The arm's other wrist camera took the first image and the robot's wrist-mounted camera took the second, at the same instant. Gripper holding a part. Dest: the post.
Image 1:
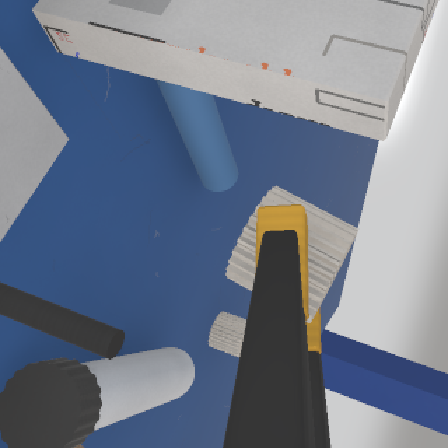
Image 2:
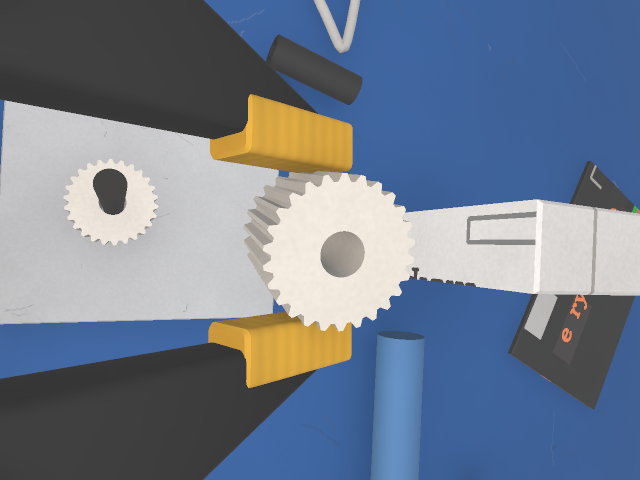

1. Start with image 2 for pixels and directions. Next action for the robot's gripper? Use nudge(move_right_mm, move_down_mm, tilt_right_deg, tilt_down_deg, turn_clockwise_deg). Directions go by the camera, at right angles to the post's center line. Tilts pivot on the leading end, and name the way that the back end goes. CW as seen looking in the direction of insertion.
nudge(-29.0, -7.7, 7, -10, 0)
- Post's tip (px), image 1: (115, 344)
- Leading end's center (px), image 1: (252, 231)
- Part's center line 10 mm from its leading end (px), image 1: (297, 255)
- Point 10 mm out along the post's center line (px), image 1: (167, 365)
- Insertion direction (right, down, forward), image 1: [-0.93, -0.27, 0.25]
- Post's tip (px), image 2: (110, 184)
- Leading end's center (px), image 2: (305, 232)
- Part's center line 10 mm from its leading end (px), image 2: (323, 243)
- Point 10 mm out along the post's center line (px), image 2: (109, 175)
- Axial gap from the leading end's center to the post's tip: 11.7 mm
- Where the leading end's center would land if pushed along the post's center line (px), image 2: (281, 233)
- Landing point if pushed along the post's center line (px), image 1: (199, 213)
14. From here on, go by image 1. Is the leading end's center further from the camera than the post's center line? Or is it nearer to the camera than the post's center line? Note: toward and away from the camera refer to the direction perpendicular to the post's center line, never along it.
Further
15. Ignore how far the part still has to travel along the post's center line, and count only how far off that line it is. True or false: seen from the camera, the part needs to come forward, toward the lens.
True
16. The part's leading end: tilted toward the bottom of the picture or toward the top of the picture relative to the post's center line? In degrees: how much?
9.1° up
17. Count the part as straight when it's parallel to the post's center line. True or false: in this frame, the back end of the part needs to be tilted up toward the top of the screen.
True
